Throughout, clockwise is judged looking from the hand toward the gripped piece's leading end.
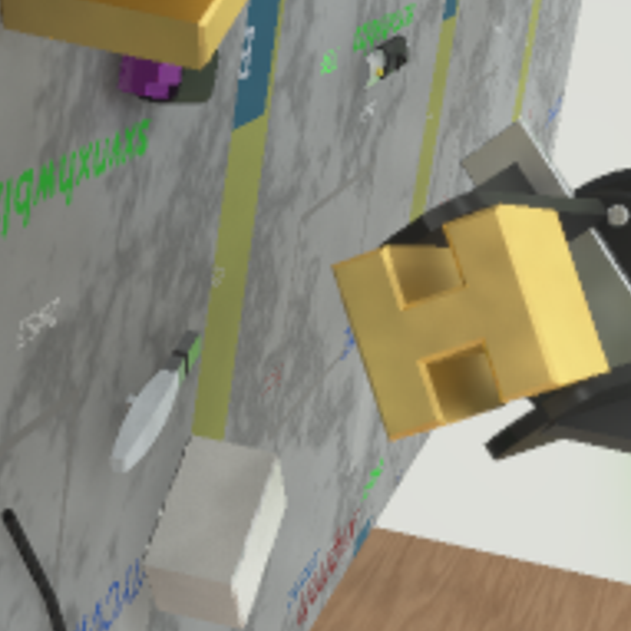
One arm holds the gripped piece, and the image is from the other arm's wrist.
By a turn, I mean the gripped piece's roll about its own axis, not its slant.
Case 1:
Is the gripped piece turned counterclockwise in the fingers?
Yes
